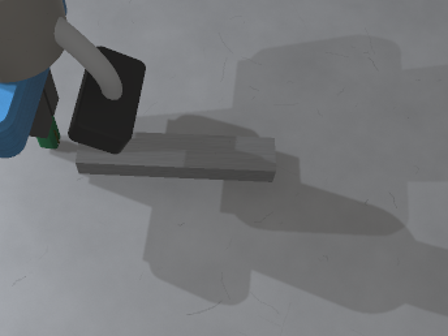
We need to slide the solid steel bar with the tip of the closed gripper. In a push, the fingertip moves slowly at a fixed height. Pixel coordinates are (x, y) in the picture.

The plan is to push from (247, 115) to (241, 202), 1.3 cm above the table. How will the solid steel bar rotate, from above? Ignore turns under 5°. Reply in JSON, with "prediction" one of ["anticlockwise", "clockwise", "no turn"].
{"prediction": "clockwise"}
